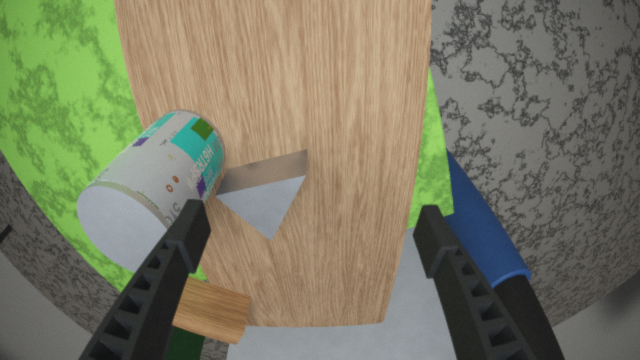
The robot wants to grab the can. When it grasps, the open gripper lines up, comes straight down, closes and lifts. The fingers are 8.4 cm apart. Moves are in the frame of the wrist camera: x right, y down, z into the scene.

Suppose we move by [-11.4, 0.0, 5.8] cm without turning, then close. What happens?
It's held firmly, and lifts cleanly.

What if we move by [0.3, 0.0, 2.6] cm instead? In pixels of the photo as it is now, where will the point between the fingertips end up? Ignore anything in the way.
[319, 212]

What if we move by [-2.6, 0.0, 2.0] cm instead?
[257, 213]

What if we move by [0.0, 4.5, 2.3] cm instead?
[313, 302]

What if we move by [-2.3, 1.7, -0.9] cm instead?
[249, 267]

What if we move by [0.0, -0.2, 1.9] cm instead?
[313, 208]

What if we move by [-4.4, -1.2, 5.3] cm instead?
[239, 185]

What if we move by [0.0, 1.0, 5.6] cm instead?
[314, 223]

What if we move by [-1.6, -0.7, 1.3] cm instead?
[276, 198]
